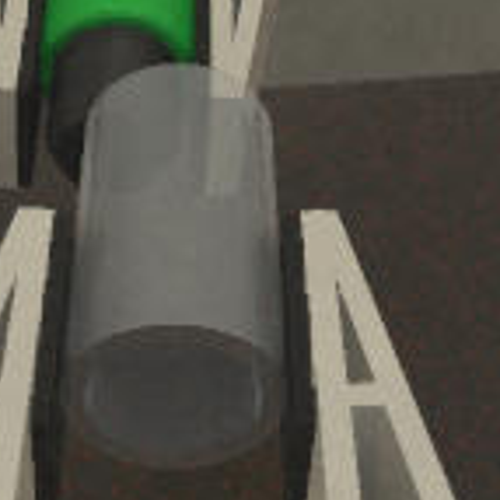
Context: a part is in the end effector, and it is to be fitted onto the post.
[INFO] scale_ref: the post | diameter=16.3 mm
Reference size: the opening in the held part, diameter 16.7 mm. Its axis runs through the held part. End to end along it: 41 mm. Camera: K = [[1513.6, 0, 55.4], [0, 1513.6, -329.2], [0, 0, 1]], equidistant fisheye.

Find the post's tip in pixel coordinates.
(110, 155)

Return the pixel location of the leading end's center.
(178, 136)

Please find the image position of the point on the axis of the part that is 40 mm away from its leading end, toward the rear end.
(173, 395)

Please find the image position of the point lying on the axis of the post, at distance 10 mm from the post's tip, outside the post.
(106, 211)

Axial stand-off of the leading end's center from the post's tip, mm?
1.0 mm

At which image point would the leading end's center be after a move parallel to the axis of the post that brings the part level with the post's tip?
(178, 130)

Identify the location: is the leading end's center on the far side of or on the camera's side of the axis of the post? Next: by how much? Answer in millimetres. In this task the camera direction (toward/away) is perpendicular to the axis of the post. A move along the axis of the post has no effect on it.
Camera's side, 4.1 mm

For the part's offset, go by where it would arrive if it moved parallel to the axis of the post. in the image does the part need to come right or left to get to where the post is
left

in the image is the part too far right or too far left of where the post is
too far right

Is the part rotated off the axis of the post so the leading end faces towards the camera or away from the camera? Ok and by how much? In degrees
0°
